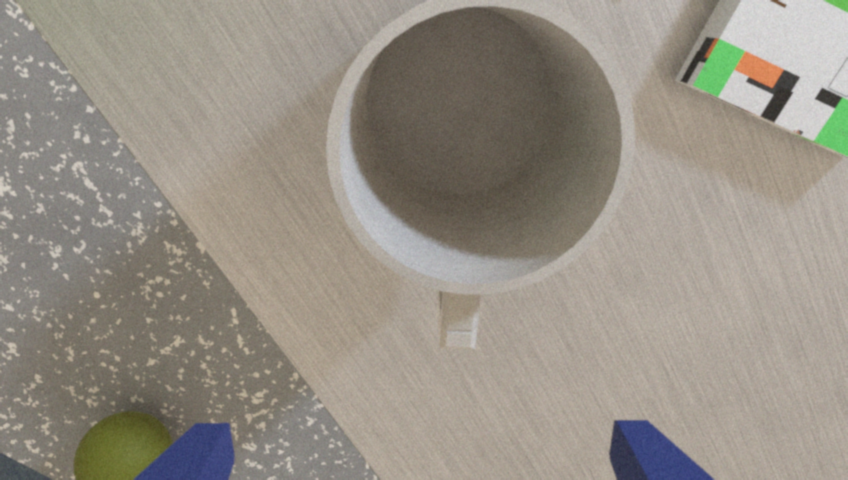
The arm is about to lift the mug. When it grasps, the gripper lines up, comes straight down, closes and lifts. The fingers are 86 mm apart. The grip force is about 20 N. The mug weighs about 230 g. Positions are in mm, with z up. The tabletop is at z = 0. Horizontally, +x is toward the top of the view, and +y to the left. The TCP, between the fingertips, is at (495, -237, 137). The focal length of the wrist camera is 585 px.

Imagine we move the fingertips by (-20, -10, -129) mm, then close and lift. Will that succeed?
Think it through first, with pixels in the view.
Open fingertips: (346, 275) and (540, 274)
Their height above the table: 9 mm
Way in: clear.
The fingers overlap it by 67 mm from their tips.
Width at the pads: 12 mm
Once gripped, the pads press on it head-on.
Weight: about 230 g
Center of mass: (464, 138), 63 mm horizontally from the middle of where it's gripped
The pads can hold that.
Answer: Yes.

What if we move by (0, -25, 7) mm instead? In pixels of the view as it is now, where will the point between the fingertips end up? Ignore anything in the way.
(538, 459)

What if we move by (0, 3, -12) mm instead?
(411, 404)
